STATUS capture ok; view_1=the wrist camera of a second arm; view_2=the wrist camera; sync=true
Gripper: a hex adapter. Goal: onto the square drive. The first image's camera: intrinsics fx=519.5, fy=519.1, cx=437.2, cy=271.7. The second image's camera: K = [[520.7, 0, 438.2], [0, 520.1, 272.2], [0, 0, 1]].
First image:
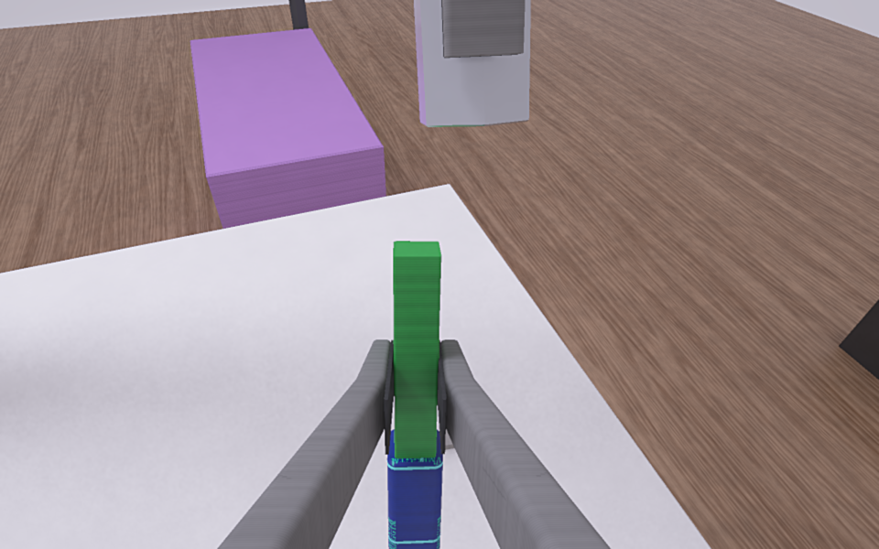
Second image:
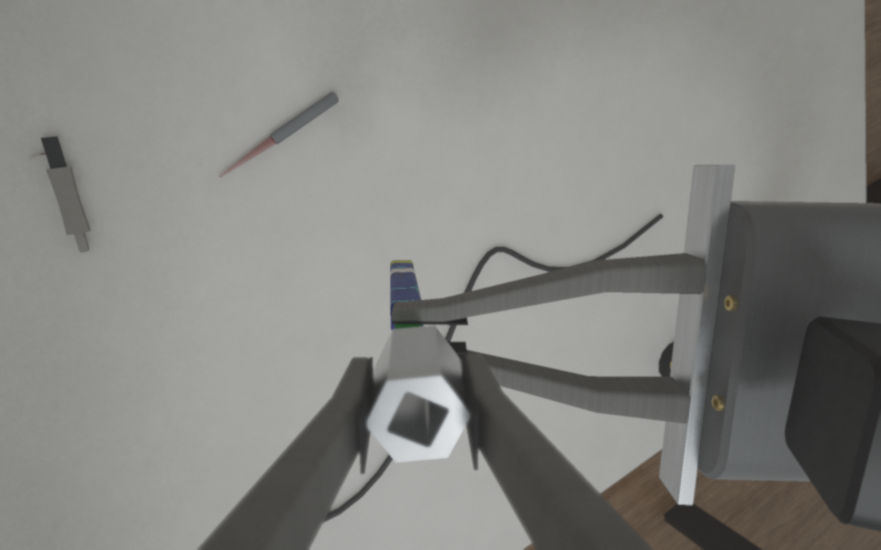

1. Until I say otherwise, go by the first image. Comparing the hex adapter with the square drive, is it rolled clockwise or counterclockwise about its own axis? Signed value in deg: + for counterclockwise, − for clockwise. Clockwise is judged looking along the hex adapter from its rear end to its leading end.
-26.0
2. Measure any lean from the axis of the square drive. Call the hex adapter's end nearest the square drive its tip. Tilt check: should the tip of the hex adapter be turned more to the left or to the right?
left
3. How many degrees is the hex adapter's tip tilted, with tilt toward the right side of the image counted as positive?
3.9°
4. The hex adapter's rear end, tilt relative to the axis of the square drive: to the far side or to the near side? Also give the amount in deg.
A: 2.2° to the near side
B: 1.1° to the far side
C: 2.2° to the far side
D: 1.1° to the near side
C
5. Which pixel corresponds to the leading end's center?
(472, 122)
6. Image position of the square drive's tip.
(416, 248)
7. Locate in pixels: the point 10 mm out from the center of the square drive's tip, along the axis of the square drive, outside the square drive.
(417, 199)
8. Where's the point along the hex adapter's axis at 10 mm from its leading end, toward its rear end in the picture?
(471, 63)
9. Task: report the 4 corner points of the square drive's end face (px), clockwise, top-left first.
(393, 240), (438, 240), (442, 256), (392, 256)
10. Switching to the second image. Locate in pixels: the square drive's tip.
(411, 362)
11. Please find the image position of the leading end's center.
(417, 360)
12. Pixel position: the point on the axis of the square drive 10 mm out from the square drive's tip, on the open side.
(413, 375)
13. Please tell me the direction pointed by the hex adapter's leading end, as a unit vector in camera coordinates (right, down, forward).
[-0.05, -0.26, 0.97]
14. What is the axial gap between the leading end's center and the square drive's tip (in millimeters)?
25
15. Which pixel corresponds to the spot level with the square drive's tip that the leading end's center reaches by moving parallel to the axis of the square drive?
(413, 331)
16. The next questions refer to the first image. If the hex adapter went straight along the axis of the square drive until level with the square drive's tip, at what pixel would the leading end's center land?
(466, 249)
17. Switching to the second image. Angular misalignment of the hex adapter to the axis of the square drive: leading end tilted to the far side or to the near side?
Near side
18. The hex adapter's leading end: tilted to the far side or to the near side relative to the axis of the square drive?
Near side
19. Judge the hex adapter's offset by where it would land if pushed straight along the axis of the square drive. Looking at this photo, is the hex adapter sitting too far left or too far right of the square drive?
It's sitting too far right.
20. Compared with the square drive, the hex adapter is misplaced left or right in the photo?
Right
